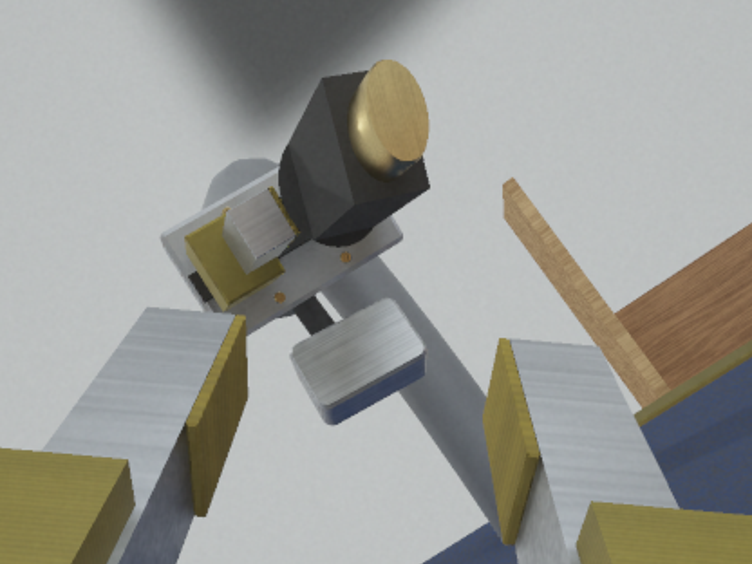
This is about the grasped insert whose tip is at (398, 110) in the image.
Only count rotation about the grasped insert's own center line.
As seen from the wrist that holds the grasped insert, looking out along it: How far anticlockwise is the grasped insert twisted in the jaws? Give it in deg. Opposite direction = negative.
+17
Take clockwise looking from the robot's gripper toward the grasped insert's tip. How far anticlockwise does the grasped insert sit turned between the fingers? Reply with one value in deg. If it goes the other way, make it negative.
+17
